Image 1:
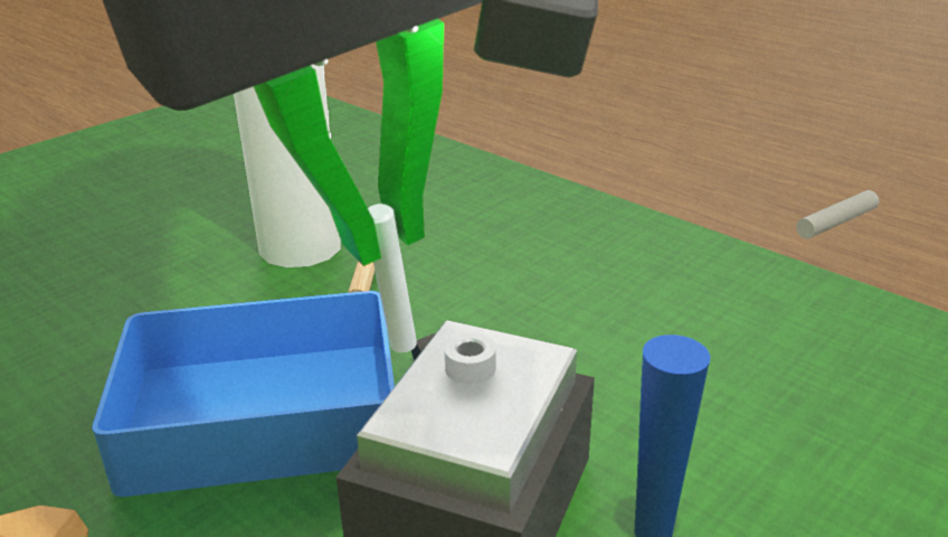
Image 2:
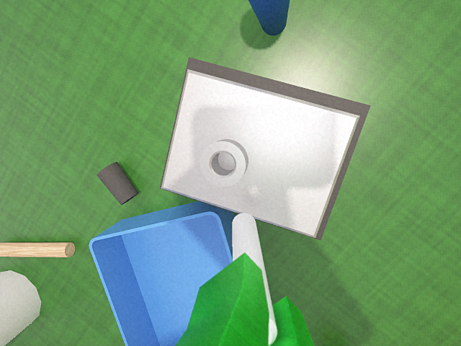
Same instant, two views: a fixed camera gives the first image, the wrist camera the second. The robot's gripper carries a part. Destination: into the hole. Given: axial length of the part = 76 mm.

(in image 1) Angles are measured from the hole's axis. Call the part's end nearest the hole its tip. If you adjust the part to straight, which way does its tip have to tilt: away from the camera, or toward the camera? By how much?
Toward the camera, 9 degrees
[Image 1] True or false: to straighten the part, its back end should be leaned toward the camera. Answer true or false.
false
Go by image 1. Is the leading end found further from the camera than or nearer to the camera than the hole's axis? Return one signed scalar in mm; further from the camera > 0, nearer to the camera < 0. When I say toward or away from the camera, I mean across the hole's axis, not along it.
-7
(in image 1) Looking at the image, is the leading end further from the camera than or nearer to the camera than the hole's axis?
nearer
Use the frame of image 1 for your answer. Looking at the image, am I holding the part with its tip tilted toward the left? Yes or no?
No
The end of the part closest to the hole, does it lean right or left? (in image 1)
It leans right.
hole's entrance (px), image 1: (470, 347)
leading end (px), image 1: (403, 345)
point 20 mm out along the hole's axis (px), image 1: (469, 311)
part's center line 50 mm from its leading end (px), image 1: (387, 261)
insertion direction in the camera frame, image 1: [0.01, 0.86, 0.51]
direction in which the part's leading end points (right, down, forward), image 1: [0.09, 0.76, 0.64]
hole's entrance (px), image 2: (222, 164)
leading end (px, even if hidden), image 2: (243, 223)
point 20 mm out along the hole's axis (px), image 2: (213, 171)
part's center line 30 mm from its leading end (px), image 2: (246, 252)
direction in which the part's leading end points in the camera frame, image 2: [0.00, -0.25, 0.97]
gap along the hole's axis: 8 mm
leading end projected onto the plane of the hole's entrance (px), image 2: (245, 217)
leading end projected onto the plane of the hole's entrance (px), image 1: (404, 359)
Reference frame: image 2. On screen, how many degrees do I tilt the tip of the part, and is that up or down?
3°, down
